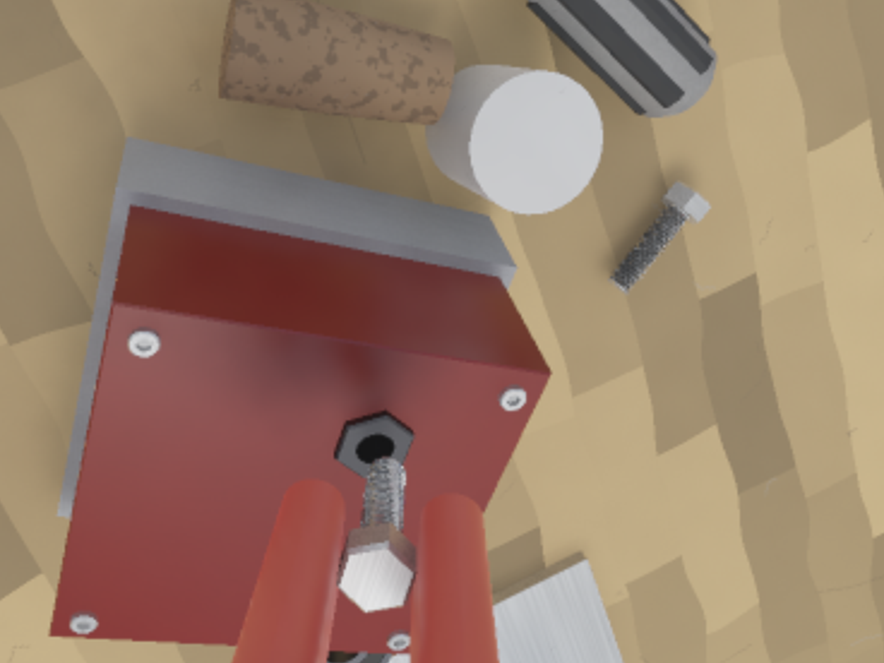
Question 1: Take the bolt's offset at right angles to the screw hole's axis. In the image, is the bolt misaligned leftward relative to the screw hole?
No
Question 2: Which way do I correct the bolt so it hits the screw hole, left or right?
left
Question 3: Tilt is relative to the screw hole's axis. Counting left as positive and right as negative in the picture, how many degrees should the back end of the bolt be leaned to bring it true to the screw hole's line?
-9°
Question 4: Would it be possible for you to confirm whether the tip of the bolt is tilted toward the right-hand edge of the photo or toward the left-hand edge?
It is tilted toward the right-hand edge.
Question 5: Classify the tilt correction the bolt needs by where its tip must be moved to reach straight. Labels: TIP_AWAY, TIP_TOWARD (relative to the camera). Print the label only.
TIP_TOWARD
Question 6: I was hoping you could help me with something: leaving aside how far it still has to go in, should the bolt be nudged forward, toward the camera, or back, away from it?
back
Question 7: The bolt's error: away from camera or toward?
Toward the camera.
